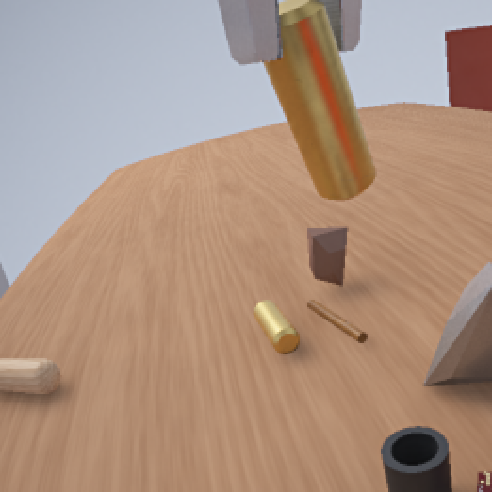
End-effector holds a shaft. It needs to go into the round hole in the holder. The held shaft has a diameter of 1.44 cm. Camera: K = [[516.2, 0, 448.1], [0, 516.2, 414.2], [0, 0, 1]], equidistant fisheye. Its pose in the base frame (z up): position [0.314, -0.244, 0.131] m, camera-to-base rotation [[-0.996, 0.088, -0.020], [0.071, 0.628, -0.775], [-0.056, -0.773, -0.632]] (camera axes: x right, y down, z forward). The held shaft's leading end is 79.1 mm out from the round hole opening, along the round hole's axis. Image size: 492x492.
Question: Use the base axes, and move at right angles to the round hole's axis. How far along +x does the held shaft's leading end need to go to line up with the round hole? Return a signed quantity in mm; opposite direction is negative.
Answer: -8.1
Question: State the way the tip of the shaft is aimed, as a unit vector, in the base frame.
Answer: [-0.12, -0.39, -0.91]
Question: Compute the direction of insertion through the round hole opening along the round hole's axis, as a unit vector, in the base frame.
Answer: [0.00, 0.00, -1.00]
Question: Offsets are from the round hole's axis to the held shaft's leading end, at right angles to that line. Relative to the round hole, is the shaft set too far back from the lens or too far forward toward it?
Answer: Too far back from the lens, 4.8 mm.
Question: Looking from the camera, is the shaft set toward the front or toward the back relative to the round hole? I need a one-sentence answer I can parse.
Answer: It is set toward the back.
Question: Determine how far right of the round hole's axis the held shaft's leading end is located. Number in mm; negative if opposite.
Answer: -7.6
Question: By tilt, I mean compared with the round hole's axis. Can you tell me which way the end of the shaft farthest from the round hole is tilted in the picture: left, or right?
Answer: Left
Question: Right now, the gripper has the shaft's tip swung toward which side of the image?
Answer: Right
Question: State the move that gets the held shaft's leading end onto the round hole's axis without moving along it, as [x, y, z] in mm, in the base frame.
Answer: [-8.1, 4.0, 0.0]
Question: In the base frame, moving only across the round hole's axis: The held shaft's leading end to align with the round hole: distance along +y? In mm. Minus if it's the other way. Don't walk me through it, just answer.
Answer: +4.0
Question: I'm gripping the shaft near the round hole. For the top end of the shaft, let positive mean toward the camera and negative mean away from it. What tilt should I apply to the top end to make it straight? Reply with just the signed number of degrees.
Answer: -23
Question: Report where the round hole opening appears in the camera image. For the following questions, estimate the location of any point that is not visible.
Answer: (414, 448)
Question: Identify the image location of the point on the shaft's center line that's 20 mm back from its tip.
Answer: (322, 115)
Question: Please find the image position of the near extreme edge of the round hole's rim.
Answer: (417, 465)
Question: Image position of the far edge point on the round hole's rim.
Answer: (411, 432)
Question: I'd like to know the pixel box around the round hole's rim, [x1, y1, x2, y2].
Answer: [390, 432, 438, 465]
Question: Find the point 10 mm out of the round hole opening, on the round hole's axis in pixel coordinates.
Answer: (411, 423)
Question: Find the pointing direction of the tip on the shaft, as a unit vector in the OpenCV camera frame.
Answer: [0.14, 0.45, 0.88]
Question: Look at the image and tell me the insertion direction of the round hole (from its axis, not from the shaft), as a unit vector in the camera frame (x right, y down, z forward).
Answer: [0.06, 0.77, 0.63]
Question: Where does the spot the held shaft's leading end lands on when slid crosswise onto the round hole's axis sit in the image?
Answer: (382, 186)
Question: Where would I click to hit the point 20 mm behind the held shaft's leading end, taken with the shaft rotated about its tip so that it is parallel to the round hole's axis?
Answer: (337, 103)
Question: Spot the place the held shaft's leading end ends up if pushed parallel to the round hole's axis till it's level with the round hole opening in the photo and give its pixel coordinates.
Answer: (388, 442)
